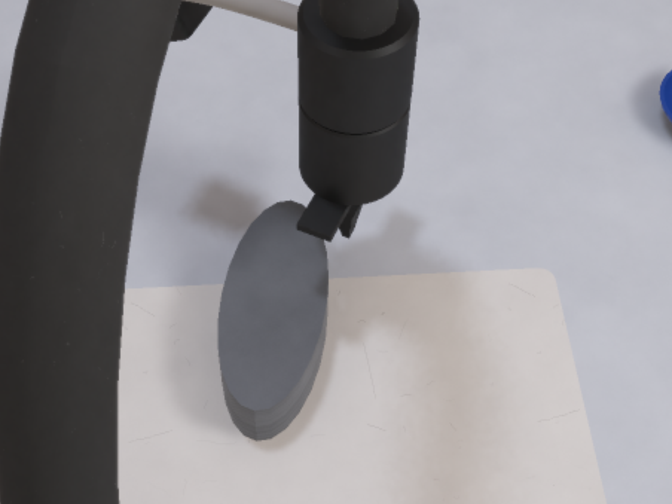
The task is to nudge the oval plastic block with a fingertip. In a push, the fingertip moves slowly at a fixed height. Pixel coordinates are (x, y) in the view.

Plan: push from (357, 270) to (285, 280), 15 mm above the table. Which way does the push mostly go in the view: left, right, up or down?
left

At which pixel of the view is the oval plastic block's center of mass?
(274, 315)

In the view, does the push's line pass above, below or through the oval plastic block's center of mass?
Above it

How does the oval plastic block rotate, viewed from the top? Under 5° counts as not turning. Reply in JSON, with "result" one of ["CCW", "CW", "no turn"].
{"result": "CCW"}
